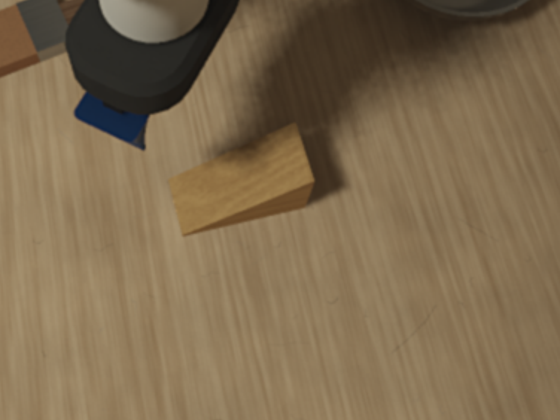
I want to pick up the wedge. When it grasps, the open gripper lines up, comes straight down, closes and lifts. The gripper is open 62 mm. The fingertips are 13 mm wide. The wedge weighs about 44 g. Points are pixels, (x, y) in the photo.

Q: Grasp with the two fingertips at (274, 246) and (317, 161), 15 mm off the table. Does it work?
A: No.
